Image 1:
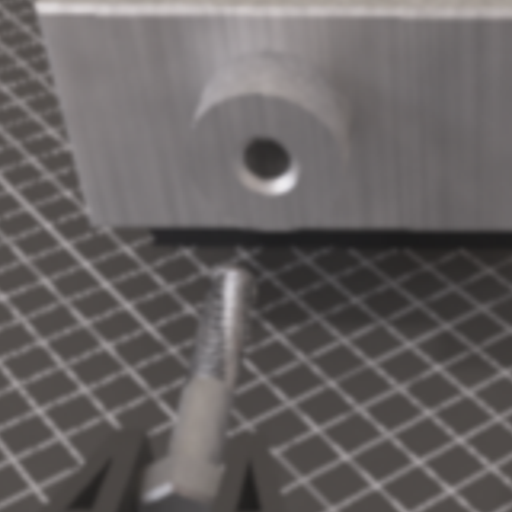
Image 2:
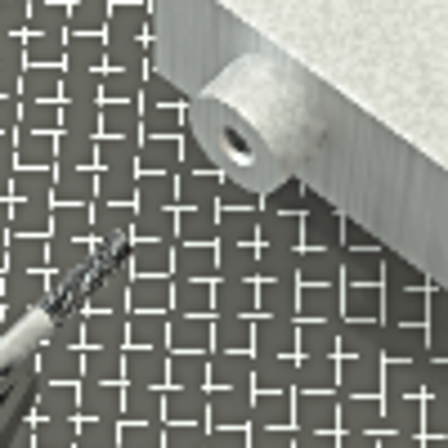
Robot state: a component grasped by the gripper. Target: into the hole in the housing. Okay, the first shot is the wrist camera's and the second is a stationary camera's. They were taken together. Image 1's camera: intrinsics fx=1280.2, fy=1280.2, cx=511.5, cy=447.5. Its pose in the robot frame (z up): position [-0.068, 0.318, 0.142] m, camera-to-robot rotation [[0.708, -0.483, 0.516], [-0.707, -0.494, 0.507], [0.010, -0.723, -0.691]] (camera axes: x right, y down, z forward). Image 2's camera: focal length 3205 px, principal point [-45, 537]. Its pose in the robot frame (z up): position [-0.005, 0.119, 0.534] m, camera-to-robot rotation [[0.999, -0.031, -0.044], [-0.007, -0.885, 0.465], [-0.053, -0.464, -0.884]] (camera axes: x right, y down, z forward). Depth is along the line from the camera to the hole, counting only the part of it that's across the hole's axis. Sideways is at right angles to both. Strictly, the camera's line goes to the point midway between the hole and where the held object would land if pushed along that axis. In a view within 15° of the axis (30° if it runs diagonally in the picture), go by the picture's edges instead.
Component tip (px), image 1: [233, 285]
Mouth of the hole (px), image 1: [265, 164]
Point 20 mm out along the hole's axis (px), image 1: [244, 244]
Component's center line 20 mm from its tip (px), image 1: [210, 386]
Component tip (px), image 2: [124, 242]
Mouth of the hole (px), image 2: [233, 145]
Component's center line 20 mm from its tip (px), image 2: [50, 313]
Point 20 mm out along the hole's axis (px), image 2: [159, 212]
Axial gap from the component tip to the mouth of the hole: 29.0 mm
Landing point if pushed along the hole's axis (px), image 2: [233, 145]
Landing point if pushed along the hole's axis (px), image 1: [265, 165]
